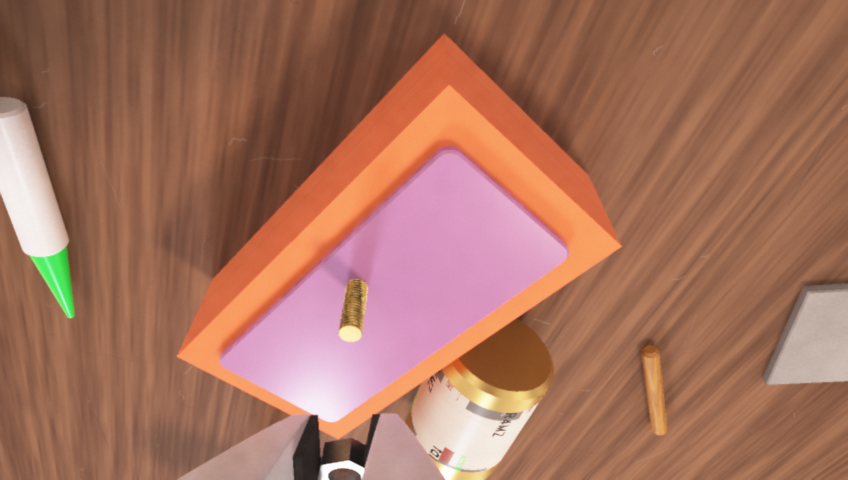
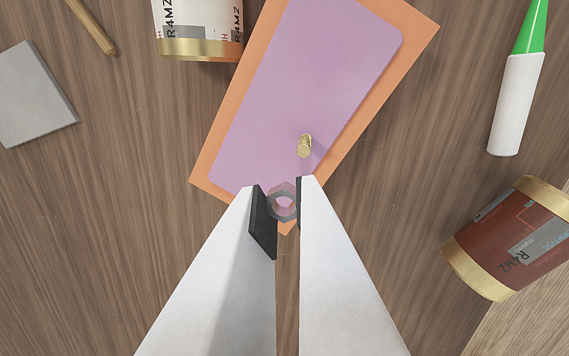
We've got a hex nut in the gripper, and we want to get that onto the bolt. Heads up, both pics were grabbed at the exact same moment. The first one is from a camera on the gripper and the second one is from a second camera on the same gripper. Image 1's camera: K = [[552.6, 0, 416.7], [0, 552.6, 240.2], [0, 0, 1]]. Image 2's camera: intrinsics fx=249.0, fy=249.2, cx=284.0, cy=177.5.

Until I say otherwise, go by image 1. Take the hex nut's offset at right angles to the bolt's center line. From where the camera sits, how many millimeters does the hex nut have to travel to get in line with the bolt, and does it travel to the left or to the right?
2.8 mm, to the left
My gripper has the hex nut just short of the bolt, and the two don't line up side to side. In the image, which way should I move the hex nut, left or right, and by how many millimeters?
Left, 2.8 mm
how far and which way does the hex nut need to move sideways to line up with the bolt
2.8 mm left
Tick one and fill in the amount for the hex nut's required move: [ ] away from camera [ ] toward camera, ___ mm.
Away from camera, 3.2 mm
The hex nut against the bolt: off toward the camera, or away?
toward the camera
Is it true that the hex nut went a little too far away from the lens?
No
